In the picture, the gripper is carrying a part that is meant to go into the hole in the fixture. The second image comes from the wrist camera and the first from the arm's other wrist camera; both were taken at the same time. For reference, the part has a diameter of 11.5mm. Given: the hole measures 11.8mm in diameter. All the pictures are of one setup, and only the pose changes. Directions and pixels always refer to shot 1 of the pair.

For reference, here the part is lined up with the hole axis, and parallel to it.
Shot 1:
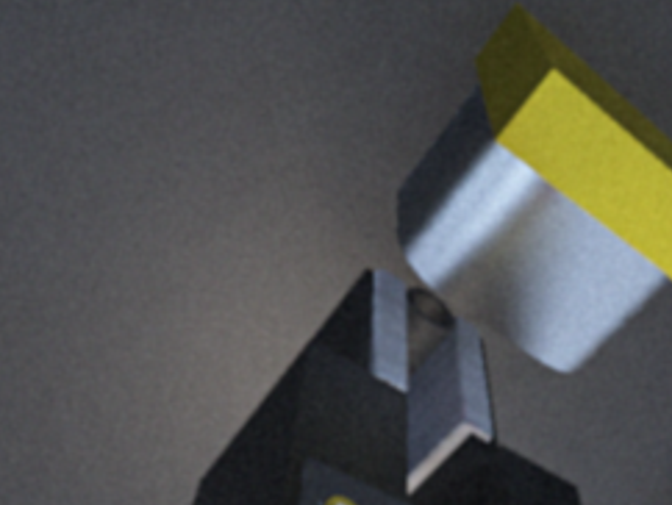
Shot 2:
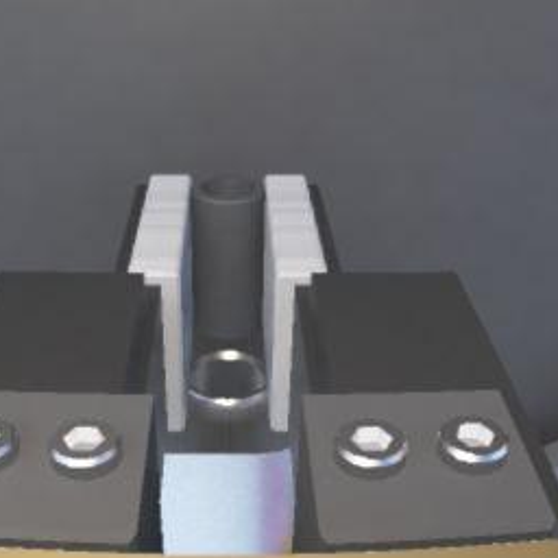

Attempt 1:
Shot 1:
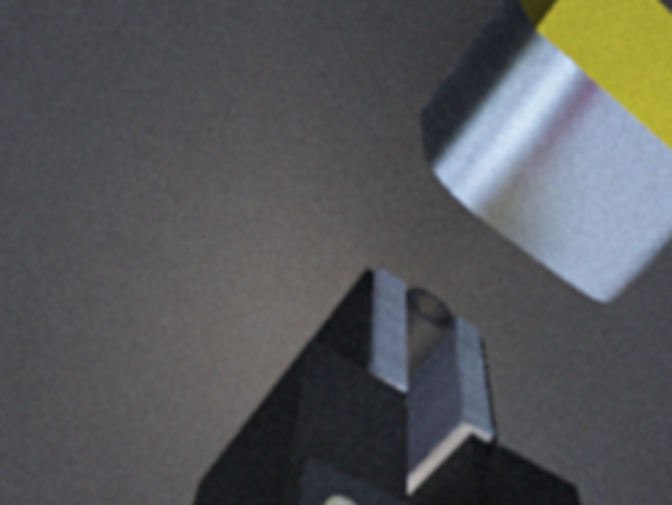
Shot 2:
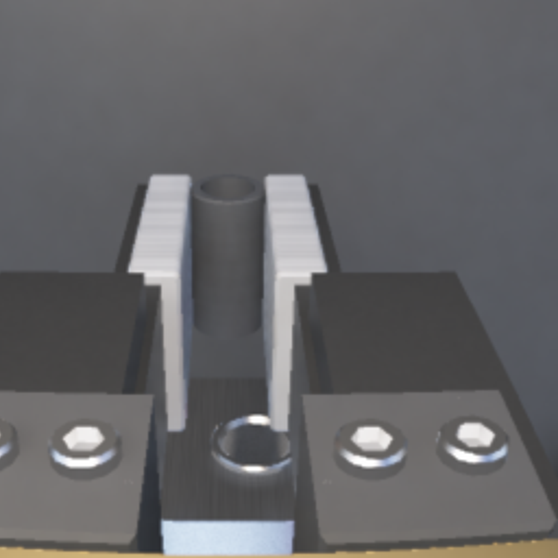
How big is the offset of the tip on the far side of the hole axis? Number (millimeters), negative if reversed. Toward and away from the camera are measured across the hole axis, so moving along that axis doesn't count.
2
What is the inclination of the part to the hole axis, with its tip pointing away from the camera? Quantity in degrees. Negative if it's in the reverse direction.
0
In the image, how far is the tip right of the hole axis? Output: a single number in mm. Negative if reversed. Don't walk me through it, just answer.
5

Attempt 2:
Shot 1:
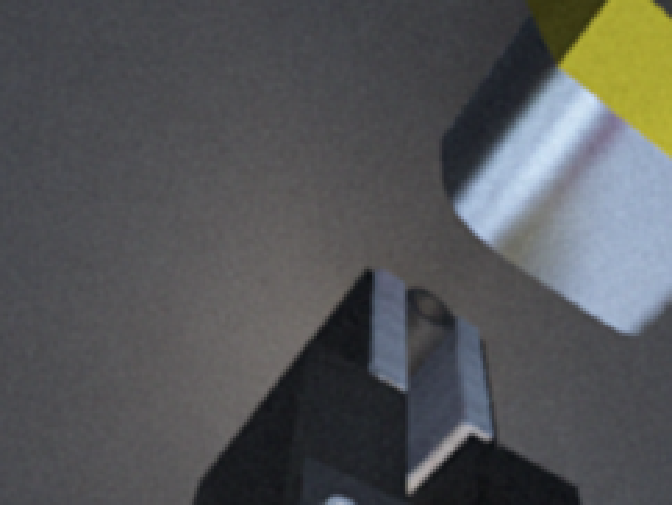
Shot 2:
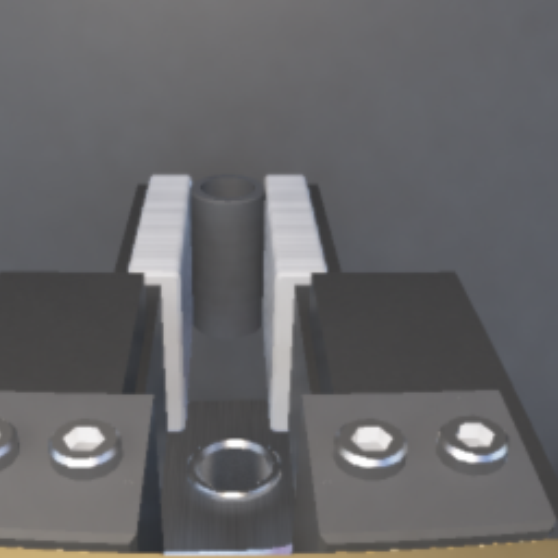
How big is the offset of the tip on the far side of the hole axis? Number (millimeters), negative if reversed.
6
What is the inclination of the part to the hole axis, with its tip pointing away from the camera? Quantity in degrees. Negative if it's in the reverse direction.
2
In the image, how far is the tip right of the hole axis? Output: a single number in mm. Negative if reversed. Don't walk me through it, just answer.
-2

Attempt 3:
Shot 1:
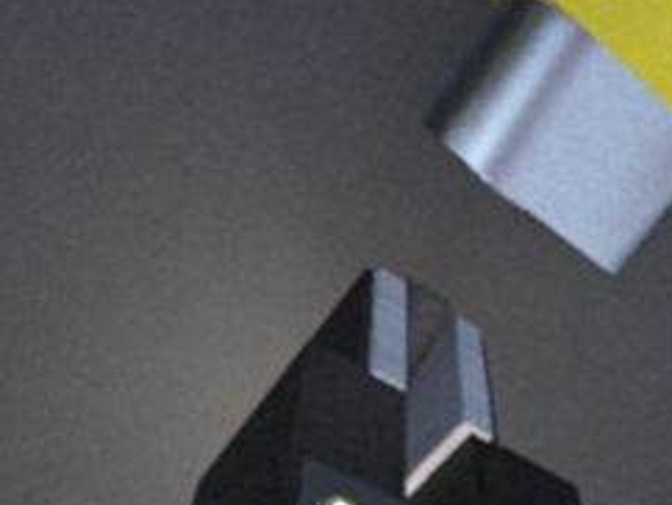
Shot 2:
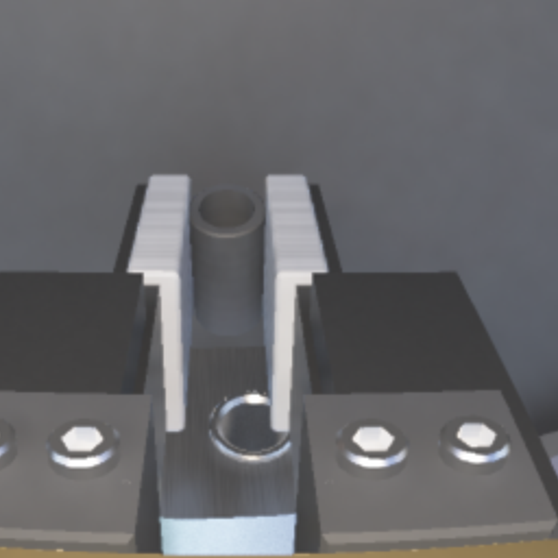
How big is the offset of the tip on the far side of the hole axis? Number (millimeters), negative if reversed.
7
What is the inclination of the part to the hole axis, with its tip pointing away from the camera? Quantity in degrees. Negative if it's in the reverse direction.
7
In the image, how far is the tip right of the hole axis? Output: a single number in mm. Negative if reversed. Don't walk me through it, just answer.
3

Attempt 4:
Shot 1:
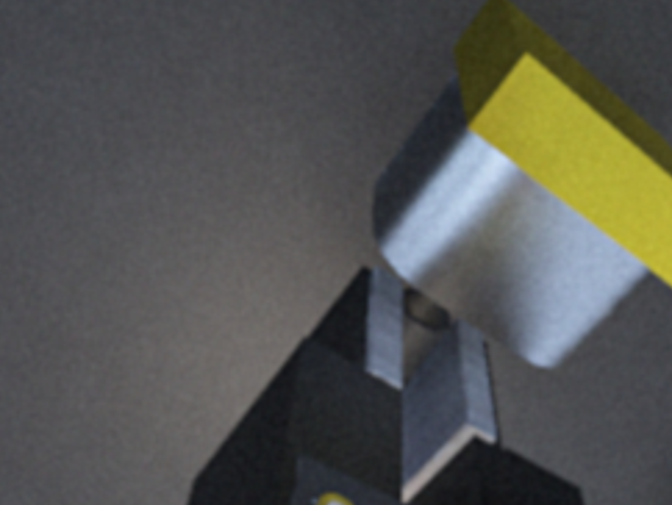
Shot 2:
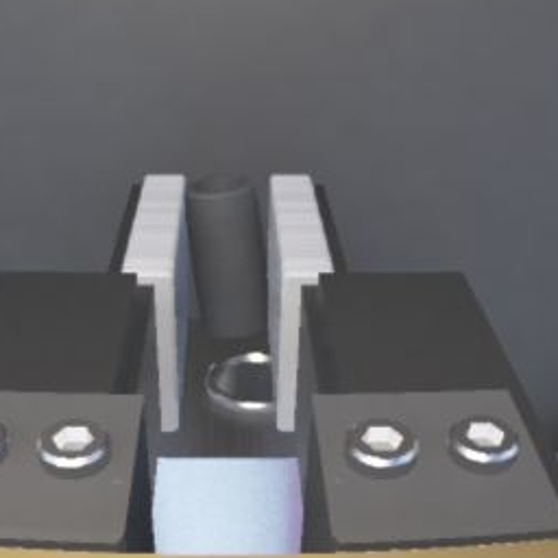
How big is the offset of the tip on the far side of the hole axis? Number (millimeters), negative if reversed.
2
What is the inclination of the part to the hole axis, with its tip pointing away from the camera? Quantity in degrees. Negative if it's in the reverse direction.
-7
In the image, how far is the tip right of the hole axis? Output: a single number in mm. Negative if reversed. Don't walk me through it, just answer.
3
